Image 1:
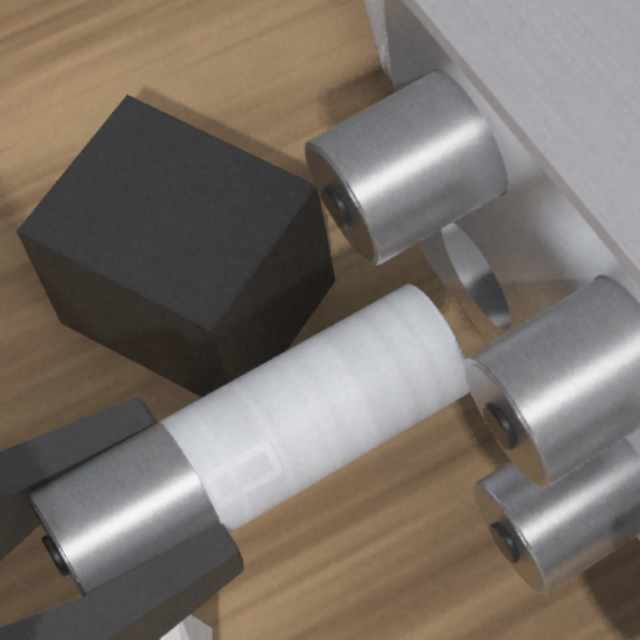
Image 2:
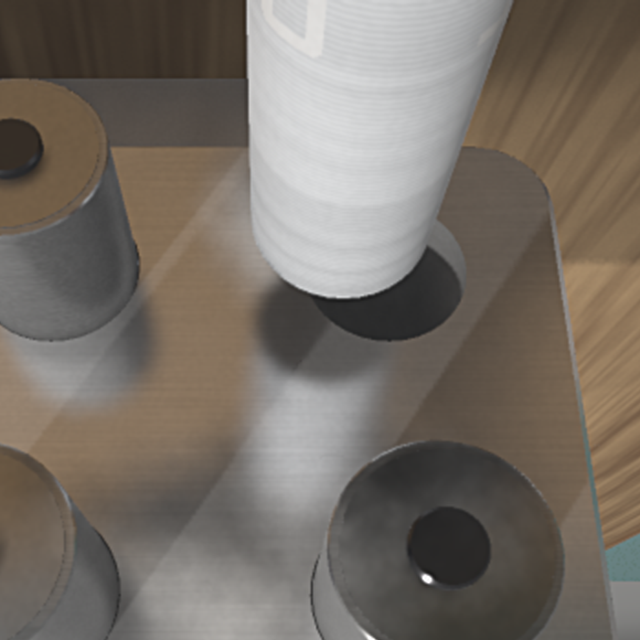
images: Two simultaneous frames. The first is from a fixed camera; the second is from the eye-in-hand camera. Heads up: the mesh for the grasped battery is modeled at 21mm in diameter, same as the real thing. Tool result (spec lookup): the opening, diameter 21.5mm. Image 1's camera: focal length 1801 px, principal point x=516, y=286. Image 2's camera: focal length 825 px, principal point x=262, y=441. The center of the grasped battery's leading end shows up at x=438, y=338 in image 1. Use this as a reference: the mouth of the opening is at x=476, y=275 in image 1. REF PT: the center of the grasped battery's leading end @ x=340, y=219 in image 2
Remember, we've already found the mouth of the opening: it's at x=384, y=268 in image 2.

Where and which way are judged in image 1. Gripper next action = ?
Swing the grasped battery's tail end 2° farther from the camera, pivoting on its leading end. Move the grasped battery 5.8 mm up in the image and 4.0 mm farther from the camera. Then push it straight in.
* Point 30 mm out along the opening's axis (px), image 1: x=326, y=364
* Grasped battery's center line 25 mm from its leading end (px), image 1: x=309, y=411
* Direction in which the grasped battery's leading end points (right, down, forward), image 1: [0.83, -0.47, 0.31]
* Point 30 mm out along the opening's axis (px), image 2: x=427, y=100
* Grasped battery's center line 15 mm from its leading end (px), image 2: x=354, y=135
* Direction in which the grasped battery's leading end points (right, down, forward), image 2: [0.00, 0.31, 0.95]
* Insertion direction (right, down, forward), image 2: [0.00, 0.35, 0.94]
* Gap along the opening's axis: 12.2 mm
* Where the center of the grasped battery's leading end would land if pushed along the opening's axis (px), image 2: x=332, y=275
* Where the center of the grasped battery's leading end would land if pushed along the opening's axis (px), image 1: x=498, y=302

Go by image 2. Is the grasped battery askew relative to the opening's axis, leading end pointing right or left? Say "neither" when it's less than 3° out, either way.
neither

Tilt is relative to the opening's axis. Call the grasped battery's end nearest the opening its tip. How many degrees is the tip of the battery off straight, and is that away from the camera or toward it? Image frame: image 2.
3°, away from the camera
